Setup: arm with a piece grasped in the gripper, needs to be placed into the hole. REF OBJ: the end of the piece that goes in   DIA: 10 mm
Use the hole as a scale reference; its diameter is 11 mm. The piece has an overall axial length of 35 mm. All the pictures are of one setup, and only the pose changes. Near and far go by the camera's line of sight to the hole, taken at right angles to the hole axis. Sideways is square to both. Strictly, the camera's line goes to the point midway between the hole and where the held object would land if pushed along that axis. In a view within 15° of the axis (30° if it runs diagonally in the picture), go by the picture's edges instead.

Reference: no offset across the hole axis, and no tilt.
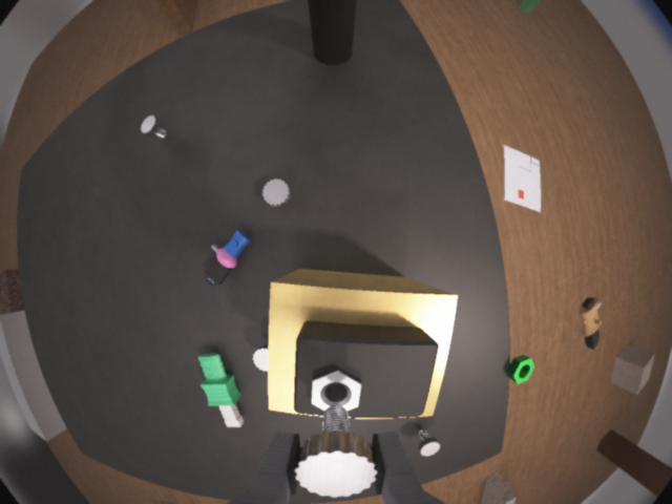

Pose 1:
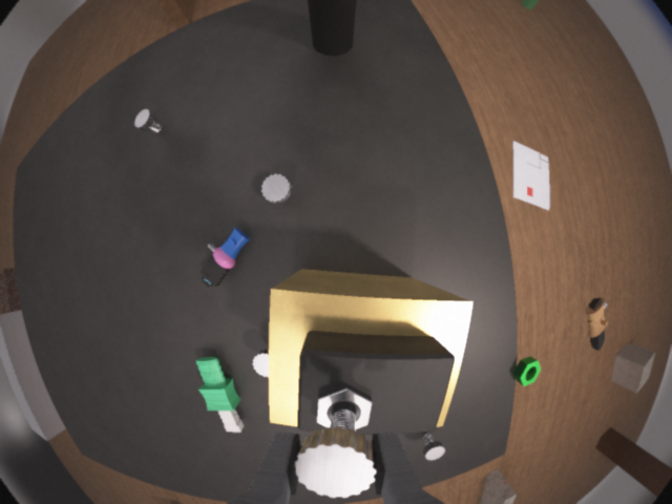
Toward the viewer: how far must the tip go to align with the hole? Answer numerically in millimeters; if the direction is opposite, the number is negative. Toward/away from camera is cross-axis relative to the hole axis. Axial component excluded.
0.1

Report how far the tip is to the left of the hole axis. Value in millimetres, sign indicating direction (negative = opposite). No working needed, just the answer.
0.0

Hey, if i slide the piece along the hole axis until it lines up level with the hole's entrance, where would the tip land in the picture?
x=343, y=413

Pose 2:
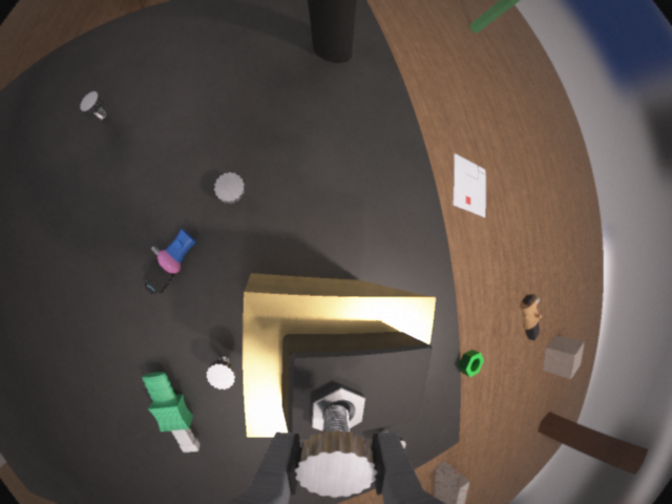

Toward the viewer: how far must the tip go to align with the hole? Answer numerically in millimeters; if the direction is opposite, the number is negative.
-2.0

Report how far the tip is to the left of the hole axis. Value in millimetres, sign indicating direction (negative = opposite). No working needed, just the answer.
1.2

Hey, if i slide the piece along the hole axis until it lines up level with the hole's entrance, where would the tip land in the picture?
x=334, y=411

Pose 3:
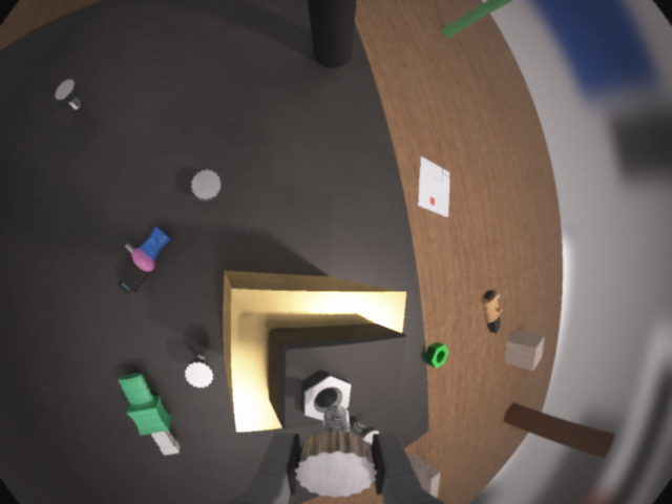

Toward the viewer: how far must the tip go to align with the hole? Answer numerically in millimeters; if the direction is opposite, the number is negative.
-1.8

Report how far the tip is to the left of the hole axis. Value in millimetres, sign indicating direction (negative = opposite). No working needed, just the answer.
1.6

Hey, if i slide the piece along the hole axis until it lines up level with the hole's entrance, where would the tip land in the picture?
x=323, y=400

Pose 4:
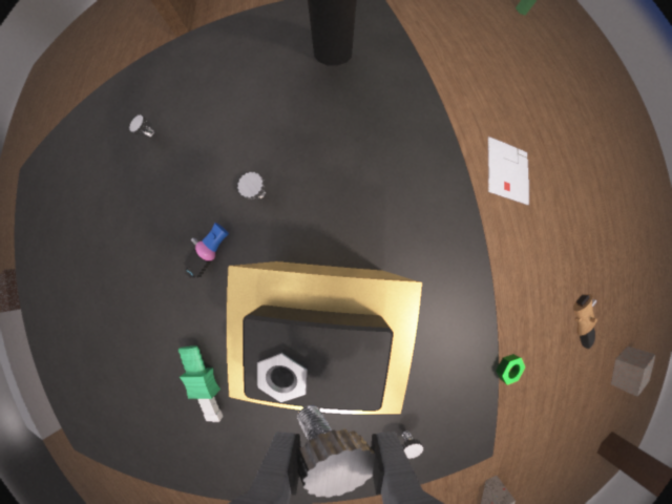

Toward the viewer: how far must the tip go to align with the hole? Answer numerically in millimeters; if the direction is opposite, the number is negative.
4.8

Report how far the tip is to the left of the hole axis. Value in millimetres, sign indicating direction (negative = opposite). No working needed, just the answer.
-15.2

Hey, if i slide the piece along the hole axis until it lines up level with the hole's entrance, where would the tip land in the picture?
x=311, y=397

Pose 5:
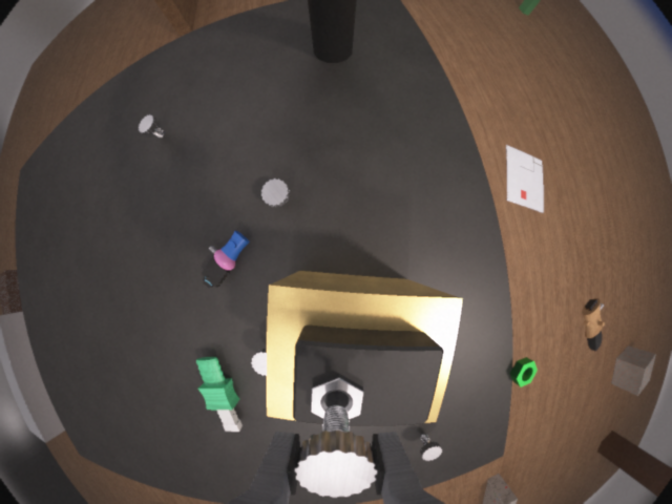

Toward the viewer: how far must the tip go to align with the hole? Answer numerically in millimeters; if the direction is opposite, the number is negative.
-0.3

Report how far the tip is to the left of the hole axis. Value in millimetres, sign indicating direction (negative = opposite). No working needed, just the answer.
0.3

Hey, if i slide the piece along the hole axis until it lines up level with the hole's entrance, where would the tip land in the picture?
x=336, y=402

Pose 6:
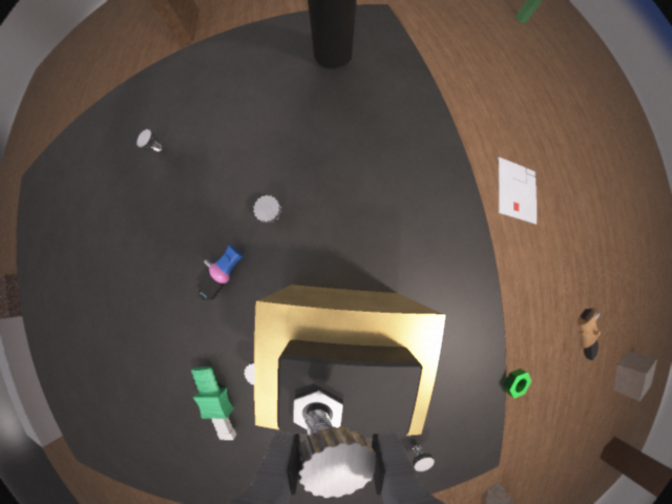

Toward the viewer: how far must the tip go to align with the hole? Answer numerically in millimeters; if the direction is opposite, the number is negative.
-6.0

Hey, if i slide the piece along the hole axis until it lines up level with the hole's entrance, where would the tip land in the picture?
x=318, y=403

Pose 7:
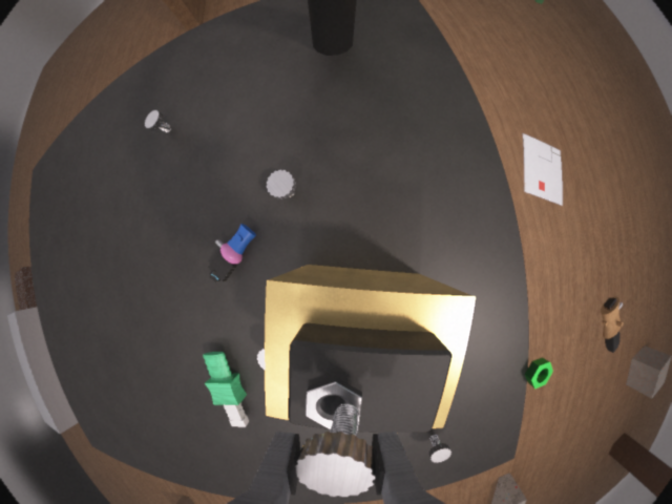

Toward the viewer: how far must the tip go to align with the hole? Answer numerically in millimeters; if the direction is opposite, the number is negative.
0.5

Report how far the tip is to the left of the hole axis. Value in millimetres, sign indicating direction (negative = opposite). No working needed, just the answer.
-6.0

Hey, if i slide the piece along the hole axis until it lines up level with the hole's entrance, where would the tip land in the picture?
x=347, y=410
